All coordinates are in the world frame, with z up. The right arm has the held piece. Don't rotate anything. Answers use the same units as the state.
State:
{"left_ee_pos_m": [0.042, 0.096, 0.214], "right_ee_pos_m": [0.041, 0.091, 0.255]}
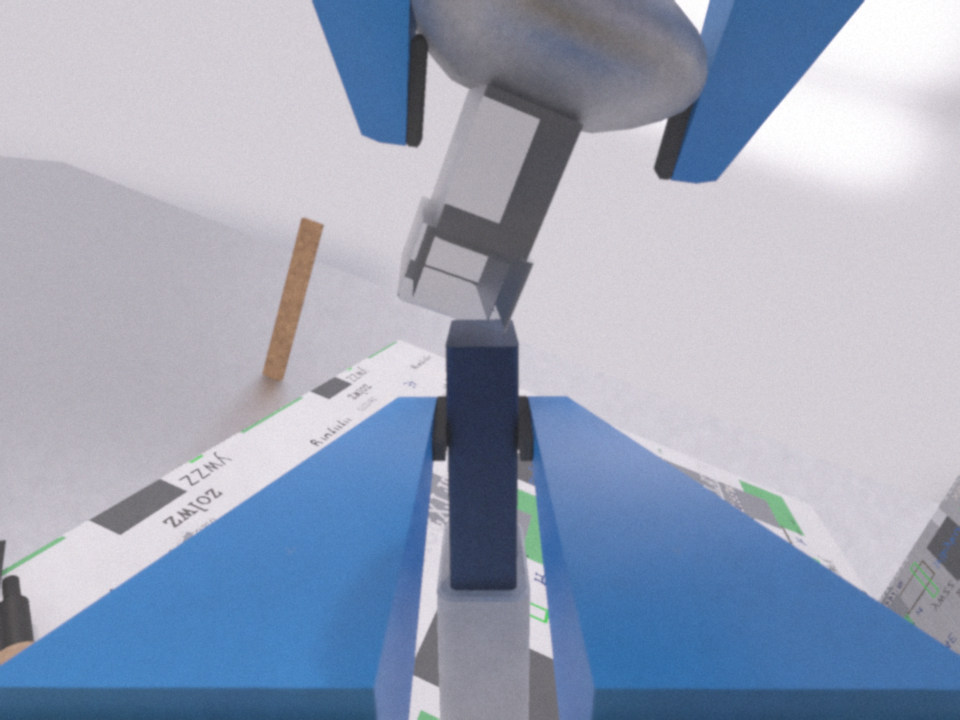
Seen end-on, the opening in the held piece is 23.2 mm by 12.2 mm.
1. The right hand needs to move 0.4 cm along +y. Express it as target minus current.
[0.000, 0.004, 0.000]
